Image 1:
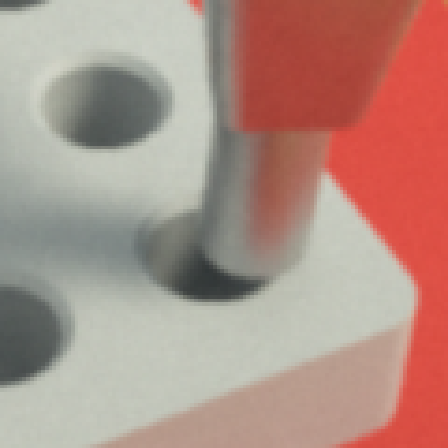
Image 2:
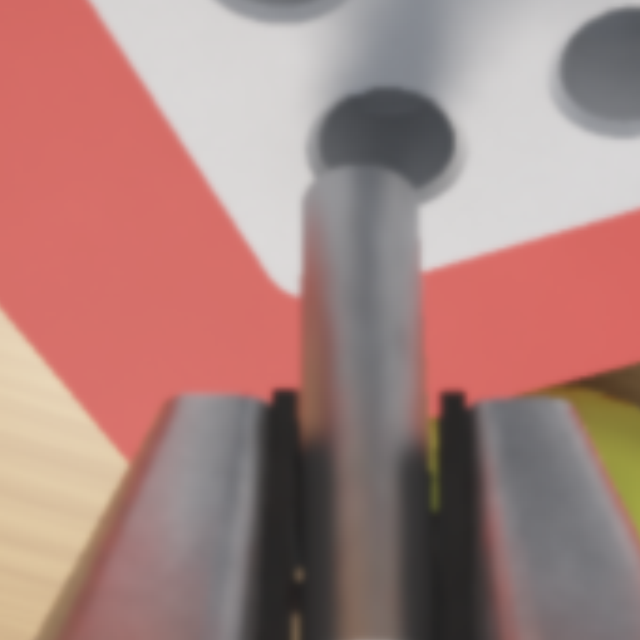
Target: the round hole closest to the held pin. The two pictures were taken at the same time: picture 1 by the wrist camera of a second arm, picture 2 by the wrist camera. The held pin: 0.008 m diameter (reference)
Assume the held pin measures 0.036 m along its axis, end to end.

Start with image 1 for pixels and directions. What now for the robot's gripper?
Tilt the held pin's back end 3° left and 2° to the near side, pivoting on its tip. Move the held pin 2.9 mm left and 1.3 mm to the far side. Then slide it straight in.
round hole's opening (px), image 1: (211, 247)
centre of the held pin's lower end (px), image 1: (252, 237)
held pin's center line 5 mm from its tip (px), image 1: (261, 185)
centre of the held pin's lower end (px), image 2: (359, 207)
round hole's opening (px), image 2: (386, 151)
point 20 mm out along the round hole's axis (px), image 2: (385, 372)
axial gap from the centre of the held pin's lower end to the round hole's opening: 2.7 mm
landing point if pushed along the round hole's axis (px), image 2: (360, 180)
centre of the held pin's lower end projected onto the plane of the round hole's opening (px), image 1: (250, 264)
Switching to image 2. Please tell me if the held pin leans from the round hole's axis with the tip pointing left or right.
left
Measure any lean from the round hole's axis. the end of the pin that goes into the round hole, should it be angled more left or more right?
right
